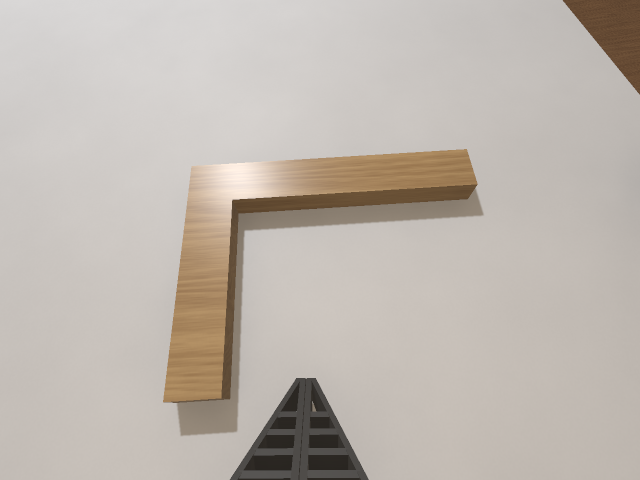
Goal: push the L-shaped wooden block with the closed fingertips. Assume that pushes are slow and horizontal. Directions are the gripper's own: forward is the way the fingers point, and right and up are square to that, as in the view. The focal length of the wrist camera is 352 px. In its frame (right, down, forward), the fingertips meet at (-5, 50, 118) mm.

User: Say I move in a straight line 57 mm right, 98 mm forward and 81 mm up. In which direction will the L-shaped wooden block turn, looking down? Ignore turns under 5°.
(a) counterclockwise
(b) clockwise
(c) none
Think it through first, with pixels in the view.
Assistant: The push goes from (306, 387) to (424, 106).
In the view, it goes mostly up.
The center of mass is at (287, 221).
The push's line passes right of the center of mass.
Pushing up, right of the center of mass, turns it counterclockwise.
Answer: a
